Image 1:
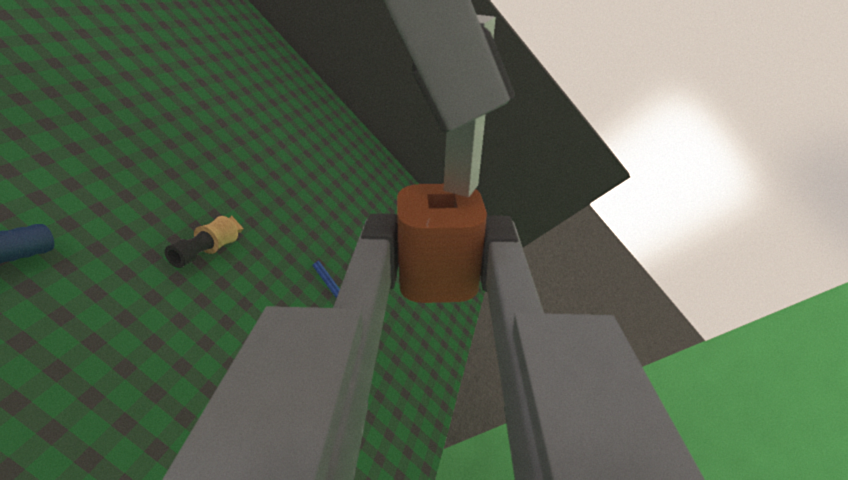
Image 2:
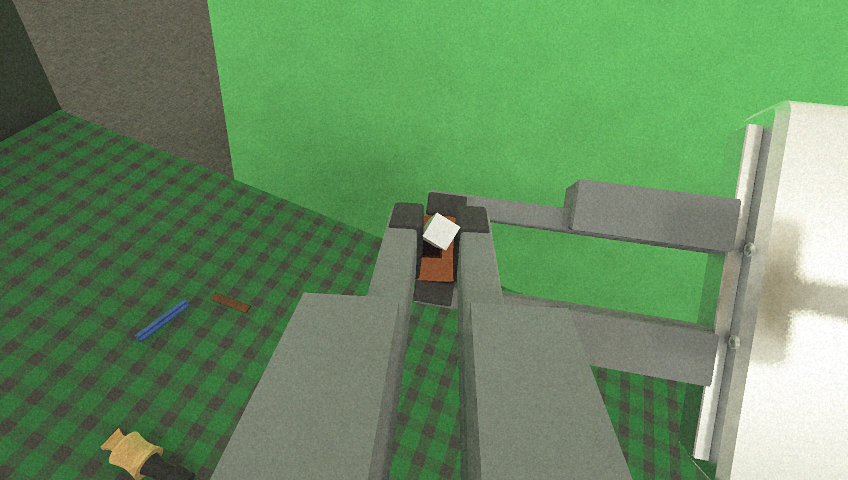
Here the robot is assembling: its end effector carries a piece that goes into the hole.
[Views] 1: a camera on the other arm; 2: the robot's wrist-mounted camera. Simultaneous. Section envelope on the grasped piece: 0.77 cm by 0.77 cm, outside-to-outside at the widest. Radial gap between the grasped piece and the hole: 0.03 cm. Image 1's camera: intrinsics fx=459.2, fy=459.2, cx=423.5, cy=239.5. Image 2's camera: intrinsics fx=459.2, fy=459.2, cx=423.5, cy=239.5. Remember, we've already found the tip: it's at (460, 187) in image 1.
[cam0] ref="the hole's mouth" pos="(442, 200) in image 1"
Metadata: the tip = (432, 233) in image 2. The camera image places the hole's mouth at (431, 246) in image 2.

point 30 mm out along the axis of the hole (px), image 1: (446, 100)
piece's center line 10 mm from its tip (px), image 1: (463, 156)
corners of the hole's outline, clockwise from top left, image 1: (427, 194), (454, 193), (457, 208), (428, 208)
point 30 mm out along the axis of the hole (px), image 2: (433, 249)
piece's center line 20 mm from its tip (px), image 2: (435, 232)
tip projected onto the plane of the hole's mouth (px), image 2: (432, 233)
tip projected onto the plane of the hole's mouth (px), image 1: (460, 200)

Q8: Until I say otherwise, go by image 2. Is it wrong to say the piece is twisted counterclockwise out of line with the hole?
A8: Yes

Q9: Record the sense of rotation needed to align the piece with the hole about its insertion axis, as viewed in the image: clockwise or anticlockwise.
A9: anticlockwise

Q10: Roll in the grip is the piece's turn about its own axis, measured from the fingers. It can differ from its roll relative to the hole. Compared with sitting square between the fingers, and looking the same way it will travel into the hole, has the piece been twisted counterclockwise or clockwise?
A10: clockwise

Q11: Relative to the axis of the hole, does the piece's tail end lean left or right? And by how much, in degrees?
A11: 2 degrees right

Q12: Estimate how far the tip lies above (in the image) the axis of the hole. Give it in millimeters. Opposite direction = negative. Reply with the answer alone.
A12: 5

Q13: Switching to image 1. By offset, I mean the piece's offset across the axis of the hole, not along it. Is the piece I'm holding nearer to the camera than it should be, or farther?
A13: It's farther than it should be.

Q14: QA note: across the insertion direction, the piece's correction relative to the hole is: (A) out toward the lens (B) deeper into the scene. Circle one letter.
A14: A

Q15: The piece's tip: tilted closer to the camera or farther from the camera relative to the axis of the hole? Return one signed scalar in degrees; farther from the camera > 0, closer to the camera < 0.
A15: 2
